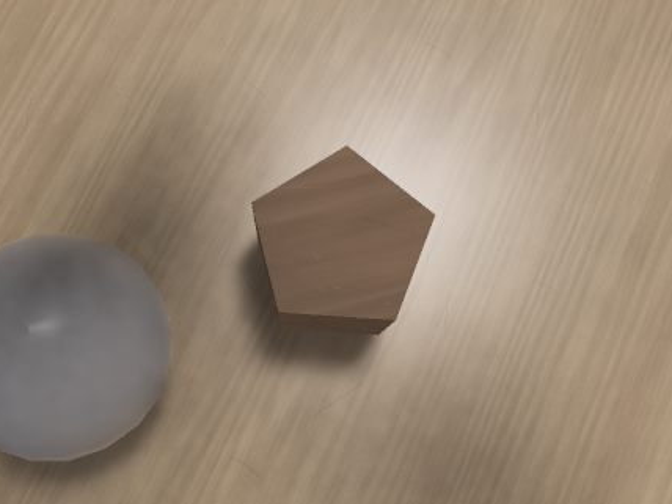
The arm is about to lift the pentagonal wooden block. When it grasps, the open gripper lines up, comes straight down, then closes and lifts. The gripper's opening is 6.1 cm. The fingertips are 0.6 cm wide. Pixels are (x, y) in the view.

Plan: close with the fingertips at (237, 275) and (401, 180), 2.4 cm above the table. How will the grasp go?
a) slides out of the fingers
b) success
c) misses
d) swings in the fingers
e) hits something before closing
b
